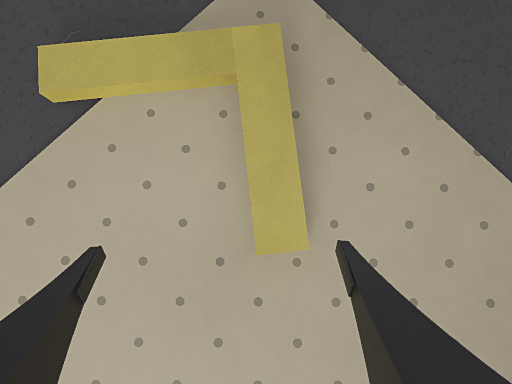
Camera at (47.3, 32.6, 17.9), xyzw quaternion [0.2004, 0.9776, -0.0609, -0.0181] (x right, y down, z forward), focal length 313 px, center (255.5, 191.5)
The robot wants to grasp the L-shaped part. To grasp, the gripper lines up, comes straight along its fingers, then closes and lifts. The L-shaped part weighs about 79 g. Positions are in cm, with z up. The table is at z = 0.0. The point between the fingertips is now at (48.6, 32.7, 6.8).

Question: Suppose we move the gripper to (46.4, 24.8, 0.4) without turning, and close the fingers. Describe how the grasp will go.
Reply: A finger hits the L-shaped part on the way in.

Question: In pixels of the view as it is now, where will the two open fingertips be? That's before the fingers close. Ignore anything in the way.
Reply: (144, 103) and (283, 101)
